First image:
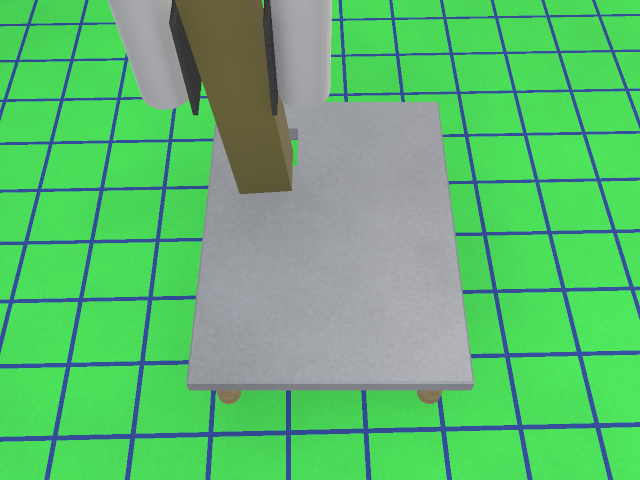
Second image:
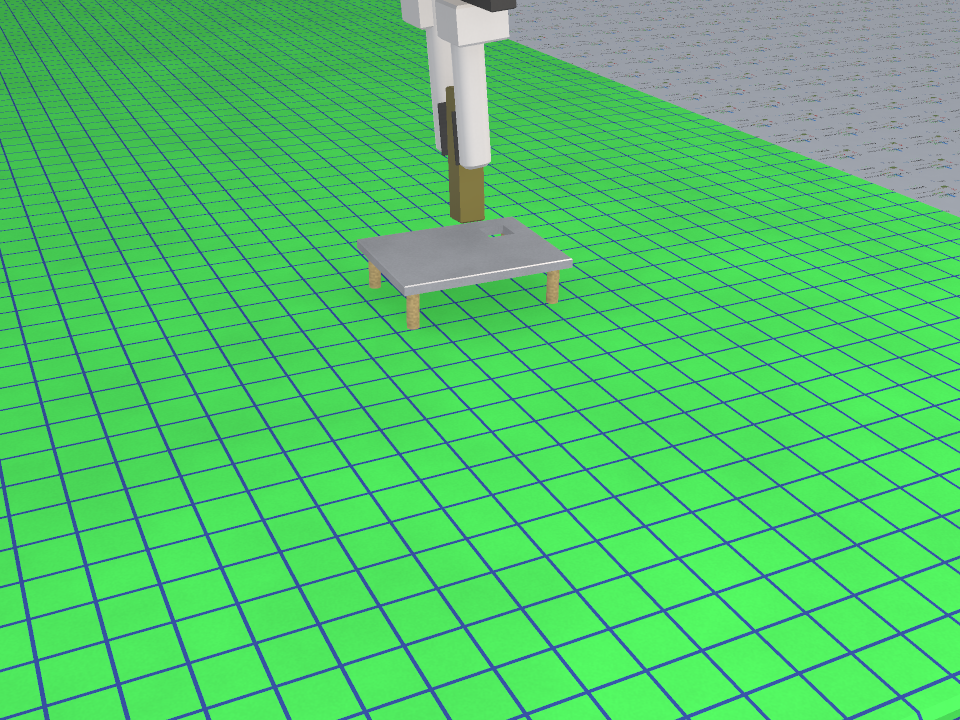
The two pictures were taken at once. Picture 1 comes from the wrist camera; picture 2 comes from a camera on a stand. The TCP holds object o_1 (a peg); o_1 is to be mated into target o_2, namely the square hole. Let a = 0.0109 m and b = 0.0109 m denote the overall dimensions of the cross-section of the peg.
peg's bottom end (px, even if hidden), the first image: [267, 173]
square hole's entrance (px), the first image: [273, 146]
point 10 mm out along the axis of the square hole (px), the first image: [270, 116]
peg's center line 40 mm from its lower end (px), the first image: [226, 21]
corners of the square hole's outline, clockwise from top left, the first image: [249, 128], [298, 128], [297, 166], [246, 166]
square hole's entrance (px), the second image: [496, 231]
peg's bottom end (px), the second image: [467, 219]
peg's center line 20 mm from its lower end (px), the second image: [466, 171]
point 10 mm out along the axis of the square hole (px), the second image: [497, 208]
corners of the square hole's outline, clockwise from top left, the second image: [478, 228], [502, 224], [514, 233], [490, 237]
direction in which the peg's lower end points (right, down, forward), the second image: [0.03, 0.93, 0.37]
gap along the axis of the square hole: 7.0 mm
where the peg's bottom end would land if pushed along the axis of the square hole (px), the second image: [467, 235]
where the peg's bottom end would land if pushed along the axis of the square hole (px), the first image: [269, 193]
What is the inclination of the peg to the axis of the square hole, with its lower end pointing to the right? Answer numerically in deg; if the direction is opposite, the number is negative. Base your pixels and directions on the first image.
+6
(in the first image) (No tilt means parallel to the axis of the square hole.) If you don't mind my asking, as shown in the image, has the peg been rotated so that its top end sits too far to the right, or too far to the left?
Its top end sits 6° too far to the left.
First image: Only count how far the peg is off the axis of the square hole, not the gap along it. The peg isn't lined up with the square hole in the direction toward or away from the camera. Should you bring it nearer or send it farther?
Farther
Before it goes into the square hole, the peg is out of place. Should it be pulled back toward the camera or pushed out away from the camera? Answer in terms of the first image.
Pushed out
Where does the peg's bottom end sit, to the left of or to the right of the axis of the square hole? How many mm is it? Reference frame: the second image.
left, 12.4 mm
